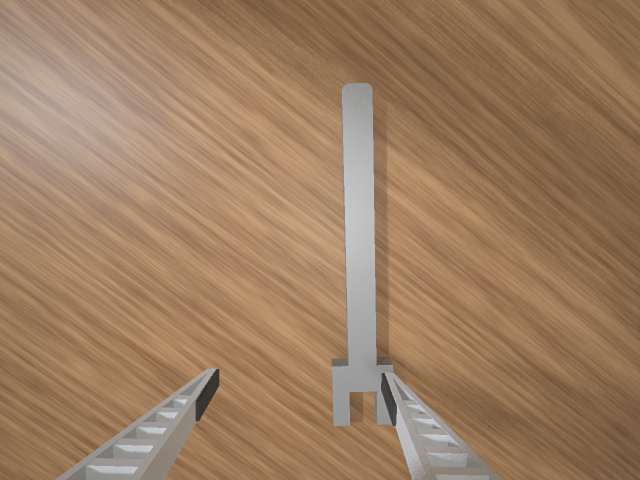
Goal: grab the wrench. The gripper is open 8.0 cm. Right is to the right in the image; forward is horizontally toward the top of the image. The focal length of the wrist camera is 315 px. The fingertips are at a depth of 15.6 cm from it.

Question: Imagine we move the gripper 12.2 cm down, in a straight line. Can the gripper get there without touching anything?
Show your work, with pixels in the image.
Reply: Path of the gripper's tip: [300, 379] to [309, 302]
Height above the table: 10.8 cm to -1.4 cm
After 9.6 cm, a finger hits the wrench at [360, 309].
Answer: No.

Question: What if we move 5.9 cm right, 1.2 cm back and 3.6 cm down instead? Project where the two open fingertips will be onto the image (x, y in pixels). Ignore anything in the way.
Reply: [335, 364] and [466, 367]

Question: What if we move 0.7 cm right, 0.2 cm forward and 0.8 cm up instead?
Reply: [228, 382] and [398, 386]

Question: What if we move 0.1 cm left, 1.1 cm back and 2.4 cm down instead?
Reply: [232, 373] and [372, 377]

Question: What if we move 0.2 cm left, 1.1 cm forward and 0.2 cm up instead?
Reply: [213, 357] and [378, 361]

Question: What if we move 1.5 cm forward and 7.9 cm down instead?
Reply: [253, 300] and [361, 302]

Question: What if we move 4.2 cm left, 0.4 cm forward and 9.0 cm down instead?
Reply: [203, 309] and [305, 311]

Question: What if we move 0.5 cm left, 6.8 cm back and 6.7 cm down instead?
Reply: [245, 415] and [354, 418]

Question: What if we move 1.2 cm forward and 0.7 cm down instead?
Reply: [223, 347] and [379, 351]
